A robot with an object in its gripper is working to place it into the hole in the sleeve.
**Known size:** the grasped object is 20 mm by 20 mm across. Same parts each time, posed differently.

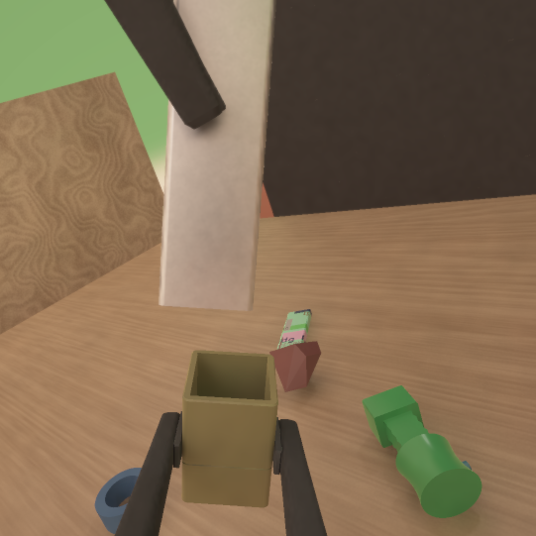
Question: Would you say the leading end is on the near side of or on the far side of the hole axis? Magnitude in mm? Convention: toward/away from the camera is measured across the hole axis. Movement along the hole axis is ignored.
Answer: 15.0 mm to the near side
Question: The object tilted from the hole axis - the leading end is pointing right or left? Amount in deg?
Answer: 1 degree left
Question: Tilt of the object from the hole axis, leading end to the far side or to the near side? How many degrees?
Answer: 14 degrees to the near side
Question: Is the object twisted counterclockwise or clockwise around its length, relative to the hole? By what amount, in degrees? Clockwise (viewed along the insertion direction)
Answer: 3 degrees counterclockwise
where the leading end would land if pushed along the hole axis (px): [203, 407]
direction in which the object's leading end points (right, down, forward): [-0.07, 0.99, 0.13]
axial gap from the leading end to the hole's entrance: 30.3 mm

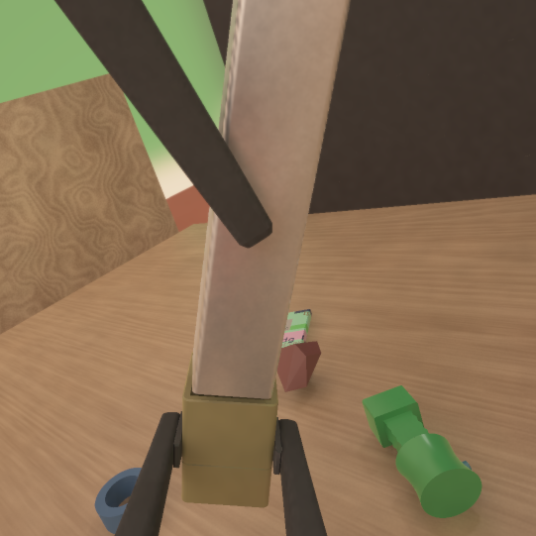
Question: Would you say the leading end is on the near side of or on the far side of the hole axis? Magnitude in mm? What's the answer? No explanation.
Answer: 6.6 mm to the near side
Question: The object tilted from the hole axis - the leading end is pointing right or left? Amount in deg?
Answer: 5 degrees left
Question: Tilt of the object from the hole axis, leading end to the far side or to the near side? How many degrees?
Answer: 2 degrees to the far side
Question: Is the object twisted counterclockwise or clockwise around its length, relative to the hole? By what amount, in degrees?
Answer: 6 degrees counterclockwise
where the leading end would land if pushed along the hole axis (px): [229, 388]
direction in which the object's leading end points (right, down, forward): [-0.12, 0.91, 0.39]
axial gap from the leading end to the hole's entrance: 5.3 mm

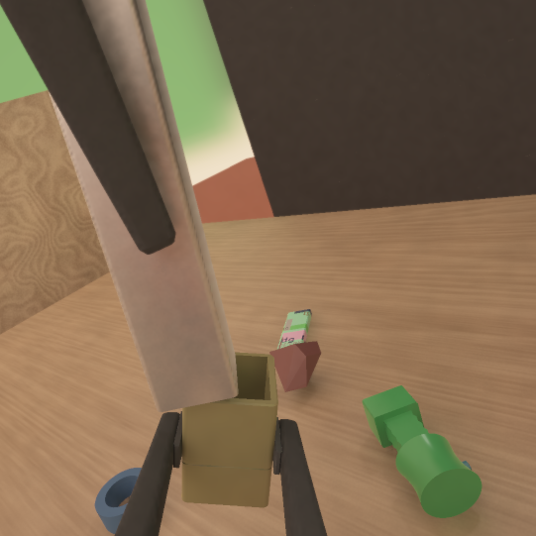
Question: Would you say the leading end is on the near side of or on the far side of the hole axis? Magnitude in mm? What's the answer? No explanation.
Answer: 11.1 mm to the near side
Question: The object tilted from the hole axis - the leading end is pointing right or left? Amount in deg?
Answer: 15 degrees right
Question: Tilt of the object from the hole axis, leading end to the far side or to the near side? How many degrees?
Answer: 0 degrees
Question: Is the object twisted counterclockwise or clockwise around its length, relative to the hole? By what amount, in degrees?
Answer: 4 degrees counterclockwise
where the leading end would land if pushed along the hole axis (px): [198, 398]
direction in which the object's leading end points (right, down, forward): [0.22, 0.91, 0.36]
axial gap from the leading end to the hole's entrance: 5.5 mm

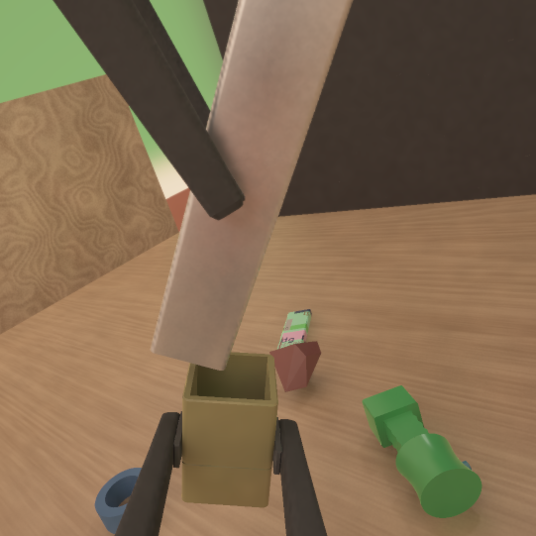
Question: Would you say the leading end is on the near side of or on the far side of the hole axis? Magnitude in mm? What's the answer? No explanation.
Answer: 0.2 mm to the far side
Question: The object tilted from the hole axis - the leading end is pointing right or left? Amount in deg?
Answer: 13 degrees left
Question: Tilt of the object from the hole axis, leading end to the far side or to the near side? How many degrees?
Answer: 5 degrees to the far side
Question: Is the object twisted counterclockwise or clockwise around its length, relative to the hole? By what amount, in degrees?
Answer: 0 degrees
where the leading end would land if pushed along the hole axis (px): [191, 373]
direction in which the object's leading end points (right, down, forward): [-0.27, 0.86, 0.43]
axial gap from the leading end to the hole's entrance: 10.8 mm

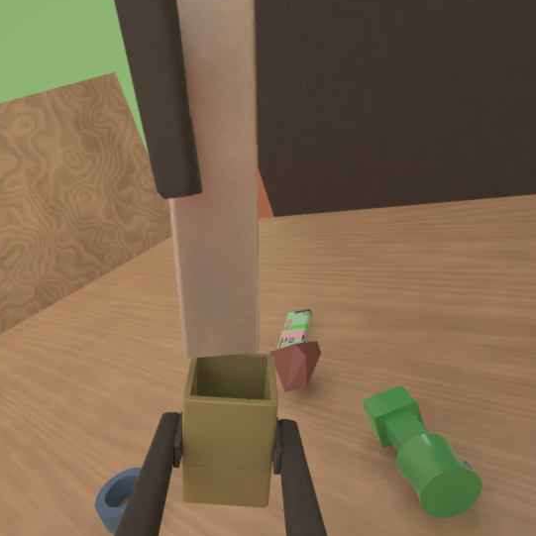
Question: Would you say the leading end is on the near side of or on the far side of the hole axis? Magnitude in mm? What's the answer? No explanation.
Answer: 3.2 mm to the far side
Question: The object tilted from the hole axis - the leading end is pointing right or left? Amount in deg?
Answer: 5 degrees right
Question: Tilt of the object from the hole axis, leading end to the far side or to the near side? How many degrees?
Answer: 5 degrees to the far side
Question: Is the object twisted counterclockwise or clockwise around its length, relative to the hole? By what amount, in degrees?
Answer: 7 degrees counterclockwise
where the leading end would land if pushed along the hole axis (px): [218, 367]
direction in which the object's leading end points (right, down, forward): [0.04, 0.89, 0.45]
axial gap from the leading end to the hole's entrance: 11.1 mm

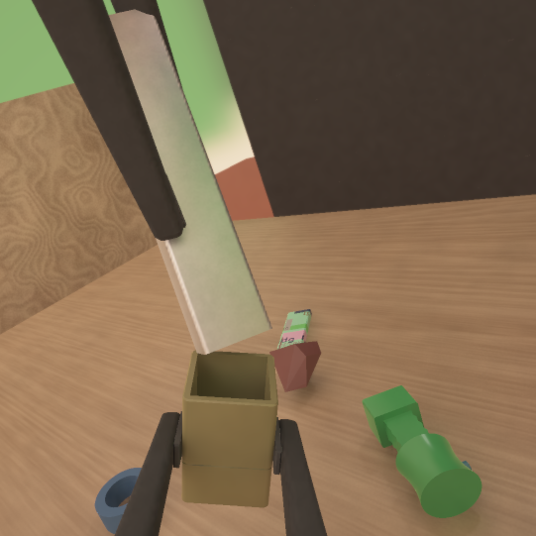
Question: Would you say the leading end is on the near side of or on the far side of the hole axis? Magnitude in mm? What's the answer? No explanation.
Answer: 5.5 mm to the far side
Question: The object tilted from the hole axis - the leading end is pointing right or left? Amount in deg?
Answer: 23 degrees right
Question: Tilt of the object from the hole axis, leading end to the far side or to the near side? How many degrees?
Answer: 26 degrees to the near side
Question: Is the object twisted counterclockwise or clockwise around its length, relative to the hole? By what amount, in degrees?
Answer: 17 degrees counterclockwise
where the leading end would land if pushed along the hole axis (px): [231, 364]
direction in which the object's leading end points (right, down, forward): [0.35, 0.93, -0.08]
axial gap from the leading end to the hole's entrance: 7.7 mm
